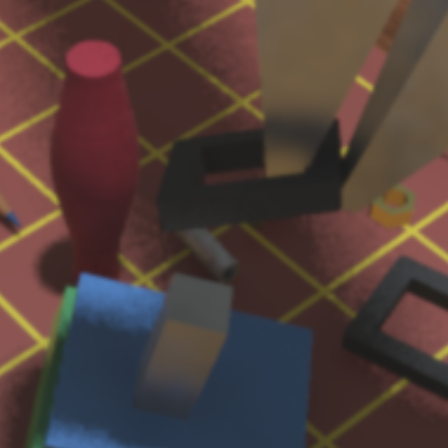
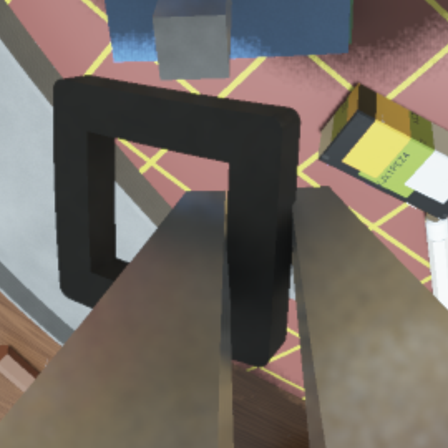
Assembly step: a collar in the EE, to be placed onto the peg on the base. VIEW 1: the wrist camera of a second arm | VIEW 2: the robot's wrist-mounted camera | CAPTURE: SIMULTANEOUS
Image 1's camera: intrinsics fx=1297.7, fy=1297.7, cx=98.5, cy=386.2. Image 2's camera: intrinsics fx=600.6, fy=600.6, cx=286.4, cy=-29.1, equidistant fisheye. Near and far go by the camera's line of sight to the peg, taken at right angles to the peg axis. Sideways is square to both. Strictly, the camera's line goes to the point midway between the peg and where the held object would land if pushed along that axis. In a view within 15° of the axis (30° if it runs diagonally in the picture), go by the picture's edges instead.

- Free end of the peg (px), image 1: (200, 303)
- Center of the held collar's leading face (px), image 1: (254, 188)
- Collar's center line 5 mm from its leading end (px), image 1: (251, 167)
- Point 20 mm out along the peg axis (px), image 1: (221, 252)
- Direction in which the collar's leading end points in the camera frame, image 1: [0.20, 0.85, 0.48]
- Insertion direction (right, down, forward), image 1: [-0.19, 0.55, 0.81]
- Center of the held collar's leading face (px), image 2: (177, 210)
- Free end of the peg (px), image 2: (191, 48)
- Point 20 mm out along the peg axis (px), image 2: (184, 99)
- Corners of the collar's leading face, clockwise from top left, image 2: (82, 72), (302, 108), (286, 346), (85, 280)
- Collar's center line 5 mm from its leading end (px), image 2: (159, 220)
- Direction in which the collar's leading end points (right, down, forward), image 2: [0.37, 0.04, 0.93]
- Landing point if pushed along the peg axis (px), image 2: (195, 61)
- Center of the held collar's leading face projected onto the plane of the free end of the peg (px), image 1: (201, 313)

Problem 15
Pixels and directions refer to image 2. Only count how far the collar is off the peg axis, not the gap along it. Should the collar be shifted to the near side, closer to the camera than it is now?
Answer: Yes

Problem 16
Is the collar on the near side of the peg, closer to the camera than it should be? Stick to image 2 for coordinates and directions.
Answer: No

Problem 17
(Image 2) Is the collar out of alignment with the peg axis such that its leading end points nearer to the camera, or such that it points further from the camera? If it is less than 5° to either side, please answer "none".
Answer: Further

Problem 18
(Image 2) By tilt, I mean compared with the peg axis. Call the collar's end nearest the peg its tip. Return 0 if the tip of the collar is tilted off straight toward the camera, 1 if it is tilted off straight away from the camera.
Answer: 1

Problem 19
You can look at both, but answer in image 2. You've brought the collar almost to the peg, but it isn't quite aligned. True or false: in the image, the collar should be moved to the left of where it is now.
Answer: True

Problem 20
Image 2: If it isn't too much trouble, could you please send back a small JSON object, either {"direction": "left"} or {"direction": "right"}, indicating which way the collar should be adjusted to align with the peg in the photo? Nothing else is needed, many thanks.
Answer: {"direction": "left"}

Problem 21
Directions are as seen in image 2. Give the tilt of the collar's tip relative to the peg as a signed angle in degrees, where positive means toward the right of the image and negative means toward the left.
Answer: +29°

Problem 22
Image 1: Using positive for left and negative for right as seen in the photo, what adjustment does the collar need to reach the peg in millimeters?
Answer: +1 mm

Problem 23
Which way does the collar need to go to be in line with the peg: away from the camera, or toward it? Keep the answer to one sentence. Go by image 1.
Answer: It needs to go away from the camera.

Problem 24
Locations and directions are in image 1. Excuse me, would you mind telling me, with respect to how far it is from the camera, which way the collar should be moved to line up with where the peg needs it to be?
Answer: Farther from the camera

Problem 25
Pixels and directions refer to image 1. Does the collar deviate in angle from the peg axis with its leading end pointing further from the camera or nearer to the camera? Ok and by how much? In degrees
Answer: 19° nearer

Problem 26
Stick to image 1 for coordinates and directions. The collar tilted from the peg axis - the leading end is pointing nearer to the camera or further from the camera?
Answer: Nearer
